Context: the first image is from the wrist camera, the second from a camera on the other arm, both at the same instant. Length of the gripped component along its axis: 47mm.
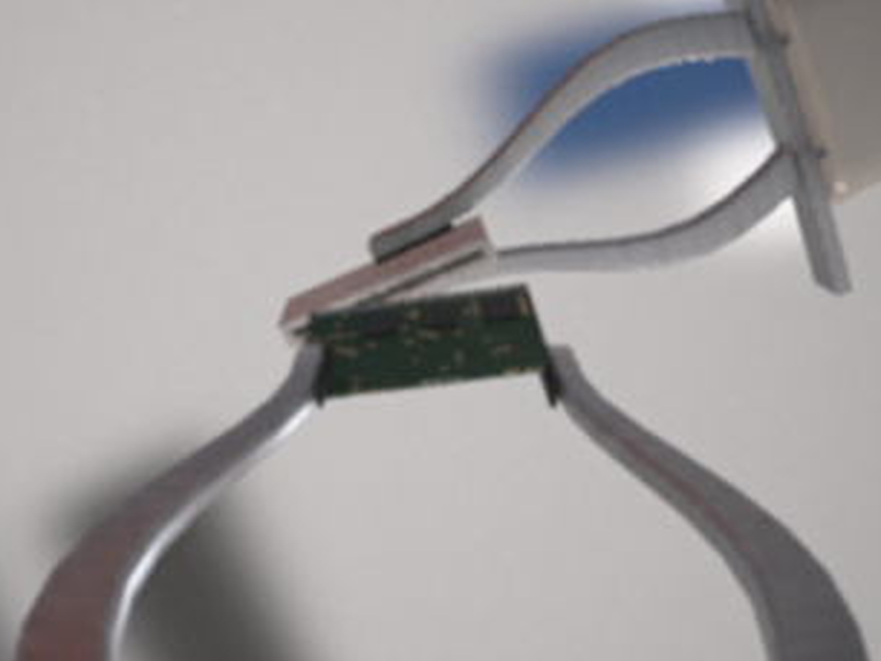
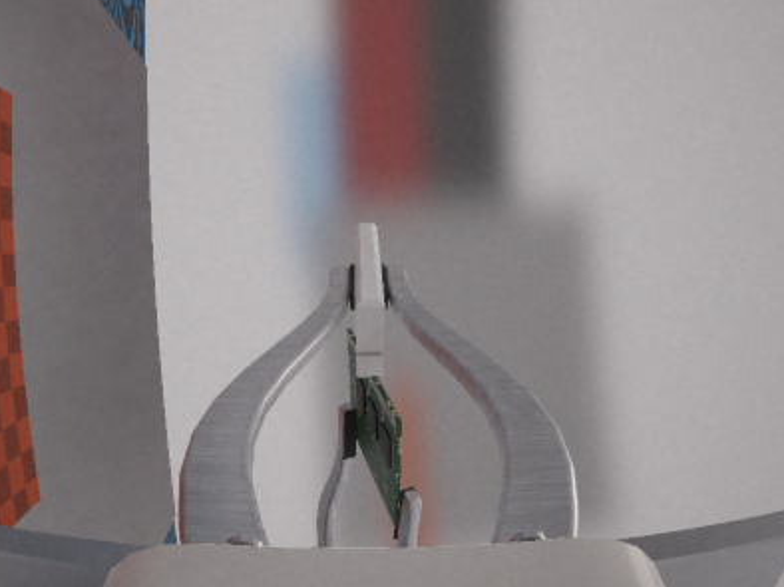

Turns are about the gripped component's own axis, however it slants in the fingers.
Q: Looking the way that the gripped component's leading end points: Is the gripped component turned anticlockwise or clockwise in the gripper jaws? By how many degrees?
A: 8 deg anticlockwise
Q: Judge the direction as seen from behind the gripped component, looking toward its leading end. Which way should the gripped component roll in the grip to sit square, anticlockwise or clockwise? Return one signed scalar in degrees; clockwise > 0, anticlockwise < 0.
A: 8
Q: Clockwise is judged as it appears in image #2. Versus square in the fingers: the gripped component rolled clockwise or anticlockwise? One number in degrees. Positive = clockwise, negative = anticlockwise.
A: 8
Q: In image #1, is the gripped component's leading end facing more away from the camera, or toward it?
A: Away
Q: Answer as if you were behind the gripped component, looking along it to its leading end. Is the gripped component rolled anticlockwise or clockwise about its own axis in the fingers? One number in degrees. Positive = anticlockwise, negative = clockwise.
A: 8
